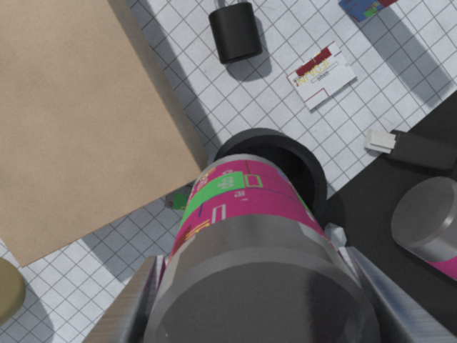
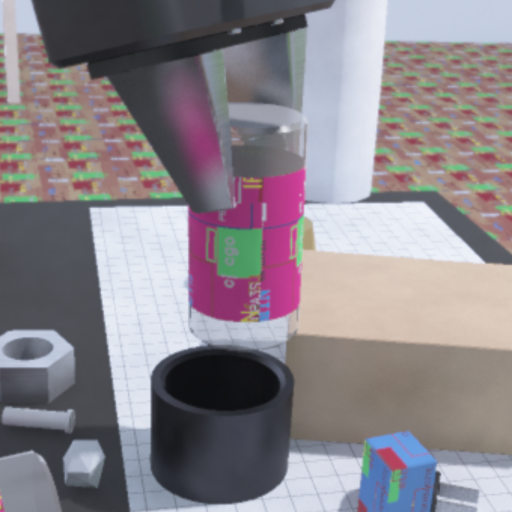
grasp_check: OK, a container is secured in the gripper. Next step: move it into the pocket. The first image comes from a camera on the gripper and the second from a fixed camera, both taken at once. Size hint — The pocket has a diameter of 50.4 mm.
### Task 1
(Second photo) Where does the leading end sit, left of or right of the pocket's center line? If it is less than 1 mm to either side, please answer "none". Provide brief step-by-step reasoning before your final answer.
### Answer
Leading end at [243, 328], pocket at [223, 378]
Gap along the axis ≈ 18.4 mm
Pushed straight in, it lands at [241, 365]
Its miss has a component of 18.3 px right
Scale that way ≈ 2.27 px/mm
Offset = 18.3 / 2.27 = 8.1 mm
So: Right

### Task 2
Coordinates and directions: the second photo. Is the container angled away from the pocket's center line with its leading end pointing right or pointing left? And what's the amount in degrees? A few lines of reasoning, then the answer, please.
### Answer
Leading end at [243, 328]
50 mm back along its center line: [245, 221]
If it were straight, that would be at [248, 222]
The difference has a component of 3.0 px left
At about 2.39 px/mm, that's 3.0 / 2.39 = 1.3 mm
Its tail end leans asin(1.3 / 50) = 1° that way, so its leading end points right
So: Right, 1 degree

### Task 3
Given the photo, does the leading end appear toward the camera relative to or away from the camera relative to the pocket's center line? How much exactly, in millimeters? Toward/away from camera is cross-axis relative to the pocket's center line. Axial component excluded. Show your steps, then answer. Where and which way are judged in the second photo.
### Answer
The second photo: leading end at [243, 328], pocket at [223, 378]
The first photo: leading end at [242, 204], pocket at [268, 194]
Let g be the gap along the axis, d the offset away from the second photo's camera, and s the offset to the right in the second photo
s ≈ 8.0 mm
In the second photo it looks 21.9 mm out along the axis: 0.87 g + 0.5 d - 0.01 s = 21.9
In the first photo it looks -12.8 mm across the axis (right is positive): -0.99 d - 0.1 s = -12.8
Solving: g = 18.3 mm, d = 12.1 mm
So: Away, 12.1 mm

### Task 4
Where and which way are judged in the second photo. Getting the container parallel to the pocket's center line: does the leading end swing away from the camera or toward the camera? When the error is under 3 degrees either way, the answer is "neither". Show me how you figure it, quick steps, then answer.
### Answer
Leading end at [243, 328]
50 mm back along its center line: [245, 221]
If it were straight, that would be at [248, 222]
The difference has a component of 1.1 px away from the camera
At about 0.84 px/mm, that's 1.1 / 0.84 = 1.3 mm
Its tail end leans asin(1.3 / 50) = 1° that way, so its leading end points toward the camera
So: neither
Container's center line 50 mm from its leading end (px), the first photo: [248, 254]
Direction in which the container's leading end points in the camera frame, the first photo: [-0.02, -0.25, 0.97]
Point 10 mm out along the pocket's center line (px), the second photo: [223, 357]
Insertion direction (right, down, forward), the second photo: [-0.07, 0.91, 0.41]
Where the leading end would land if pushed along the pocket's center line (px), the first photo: [240, 193]
